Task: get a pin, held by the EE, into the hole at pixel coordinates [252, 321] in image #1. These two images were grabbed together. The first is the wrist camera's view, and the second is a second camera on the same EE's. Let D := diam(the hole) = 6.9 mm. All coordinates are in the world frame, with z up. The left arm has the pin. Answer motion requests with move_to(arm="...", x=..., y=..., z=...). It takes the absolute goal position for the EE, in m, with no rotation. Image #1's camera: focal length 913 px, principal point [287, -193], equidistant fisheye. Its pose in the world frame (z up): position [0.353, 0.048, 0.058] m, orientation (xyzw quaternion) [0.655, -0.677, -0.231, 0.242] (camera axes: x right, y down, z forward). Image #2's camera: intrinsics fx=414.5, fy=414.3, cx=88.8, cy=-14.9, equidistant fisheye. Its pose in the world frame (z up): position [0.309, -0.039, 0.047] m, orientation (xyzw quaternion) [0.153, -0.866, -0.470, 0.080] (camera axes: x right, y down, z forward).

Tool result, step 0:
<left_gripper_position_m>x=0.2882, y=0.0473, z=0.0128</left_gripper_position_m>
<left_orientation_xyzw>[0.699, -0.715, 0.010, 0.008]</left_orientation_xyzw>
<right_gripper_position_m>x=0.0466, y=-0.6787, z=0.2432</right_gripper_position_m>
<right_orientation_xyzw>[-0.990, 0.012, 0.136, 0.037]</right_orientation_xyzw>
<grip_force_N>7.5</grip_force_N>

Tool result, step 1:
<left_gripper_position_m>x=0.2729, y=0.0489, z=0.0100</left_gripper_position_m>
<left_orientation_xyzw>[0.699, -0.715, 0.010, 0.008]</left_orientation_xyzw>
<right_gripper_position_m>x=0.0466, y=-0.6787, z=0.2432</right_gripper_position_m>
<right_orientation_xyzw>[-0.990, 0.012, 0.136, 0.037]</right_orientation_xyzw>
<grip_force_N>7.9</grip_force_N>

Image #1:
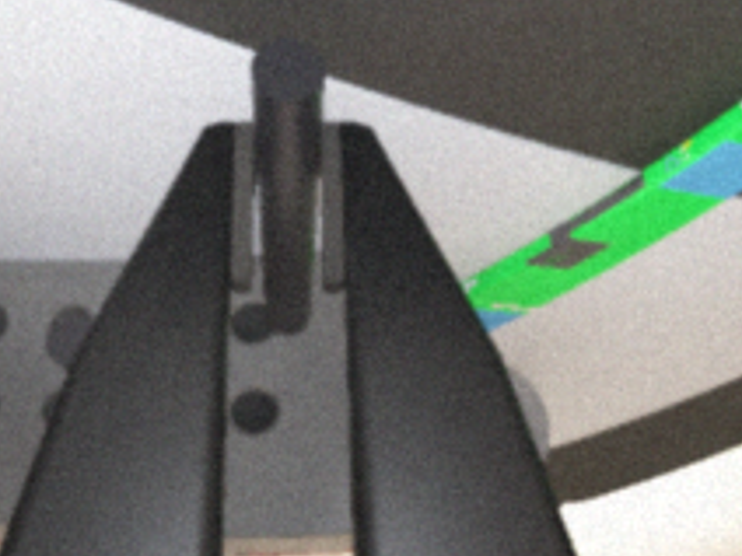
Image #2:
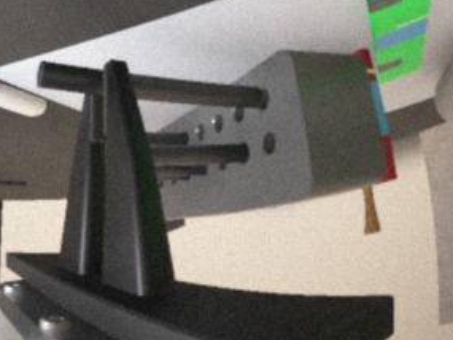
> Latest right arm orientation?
[-0.990, 0.012, 0.136, 0.037]

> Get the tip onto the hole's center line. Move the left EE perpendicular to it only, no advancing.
move_to(arm="left", x=0.2722, y=0.0551, z=0.0083)

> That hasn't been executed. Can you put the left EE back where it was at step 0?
move_to(arm="left", x=0.2882, y=0.0473, z=0.0128)
